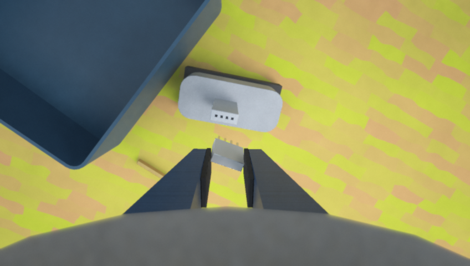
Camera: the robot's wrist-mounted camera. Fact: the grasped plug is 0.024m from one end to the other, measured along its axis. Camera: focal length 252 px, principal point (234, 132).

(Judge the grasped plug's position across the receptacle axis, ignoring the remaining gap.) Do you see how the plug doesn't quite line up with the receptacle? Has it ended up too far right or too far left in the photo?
It's ended up too far right.
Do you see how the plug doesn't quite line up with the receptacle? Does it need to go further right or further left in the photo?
It needs to go further left.
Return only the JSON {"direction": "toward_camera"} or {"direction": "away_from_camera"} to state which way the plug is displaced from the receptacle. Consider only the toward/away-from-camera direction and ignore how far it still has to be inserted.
{"direction": "away_from_camera"}
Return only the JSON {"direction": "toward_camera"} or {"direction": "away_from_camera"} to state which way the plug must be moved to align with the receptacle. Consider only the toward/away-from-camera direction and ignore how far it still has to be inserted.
{"direction": "toward_camera"}
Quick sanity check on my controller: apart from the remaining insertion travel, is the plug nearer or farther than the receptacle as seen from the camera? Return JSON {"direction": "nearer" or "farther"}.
{"direction": "farther"}
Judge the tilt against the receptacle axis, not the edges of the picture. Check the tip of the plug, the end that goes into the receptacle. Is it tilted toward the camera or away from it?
Toward the camera
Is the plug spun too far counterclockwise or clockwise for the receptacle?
Clockwise
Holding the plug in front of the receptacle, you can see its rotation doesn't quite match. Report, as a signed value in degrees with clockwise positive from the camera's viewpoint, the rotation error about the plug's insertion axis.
+11 degrees
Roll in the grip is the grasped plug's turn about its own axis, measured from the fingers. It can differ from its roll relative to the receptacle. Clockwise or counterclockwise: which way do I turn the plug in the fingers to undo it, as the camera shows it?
counterclockwise
